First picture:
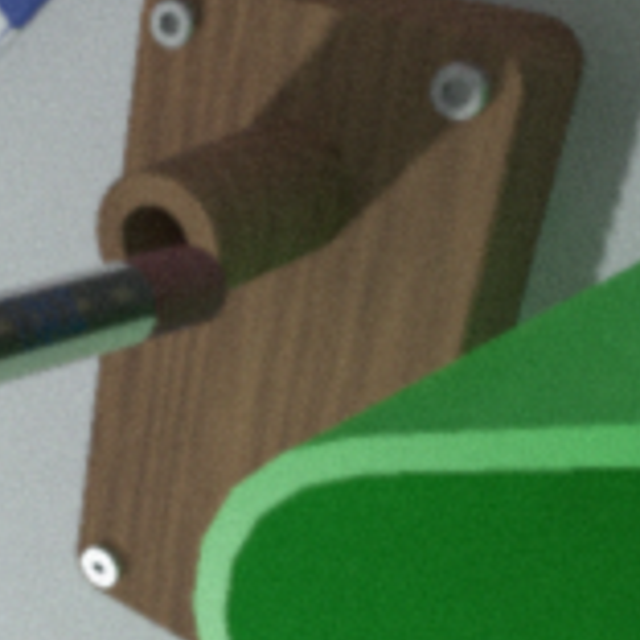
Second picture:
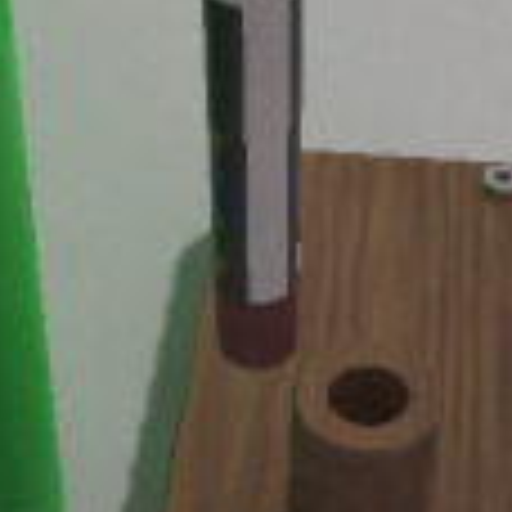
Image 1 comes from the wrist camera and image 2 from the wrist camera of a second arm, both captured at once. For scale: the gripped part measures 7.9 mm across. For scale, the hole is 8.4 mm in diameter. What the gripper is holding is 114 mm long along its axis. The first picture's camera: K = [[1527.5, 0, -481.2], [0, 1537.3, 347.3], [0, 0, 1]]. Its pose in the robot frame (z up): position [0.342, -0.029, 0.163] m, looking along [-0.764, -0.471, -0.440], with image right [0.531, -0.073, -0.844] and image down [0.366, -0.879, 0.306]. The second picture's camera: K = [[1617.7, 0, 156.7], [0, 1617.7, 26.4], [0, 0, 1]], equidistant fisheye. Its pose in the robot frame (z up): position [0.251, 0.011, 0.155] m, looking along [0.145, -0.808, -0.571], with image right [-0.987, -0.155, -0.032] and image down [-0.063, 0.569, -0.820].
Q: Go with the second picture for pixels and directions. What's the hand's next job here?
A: Swing the gripped part's tail end 7 deg to the far side, pivoting on its leading end. Shift the gripped part 11.2 mm right and 1.6 mm to the far side. Then guide it straight in.
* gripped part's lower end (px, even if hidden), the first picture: [196, 283]
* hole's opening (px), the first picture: [153, 242]
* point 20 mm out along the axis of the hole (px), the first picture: [20, 298]
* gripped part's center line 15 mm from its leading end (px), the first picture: [93, 311]
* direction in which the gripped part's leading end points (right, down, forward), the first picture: [0.85, -0.19, 0.50]
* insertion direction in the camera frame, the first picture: [0.84, -0.31, 0.44]
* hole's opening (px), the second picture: [368, 395]
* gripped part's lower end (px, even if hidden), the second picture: [257, 343]
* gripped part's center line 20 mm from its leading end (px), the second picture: [256, 207]
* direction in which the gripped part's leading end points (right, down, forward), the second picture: [0.05, 0.74, 0.67]
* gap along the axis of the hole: 8.5 mm
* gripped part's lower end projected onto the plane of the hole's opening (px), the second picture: [256, 402]
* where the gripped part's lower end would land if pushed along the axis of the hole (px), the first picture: [252, 258]
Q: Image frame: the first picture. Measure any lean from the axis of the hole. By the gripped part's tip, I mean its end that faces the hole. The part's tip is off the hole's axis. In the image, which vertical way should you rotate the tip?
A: Up
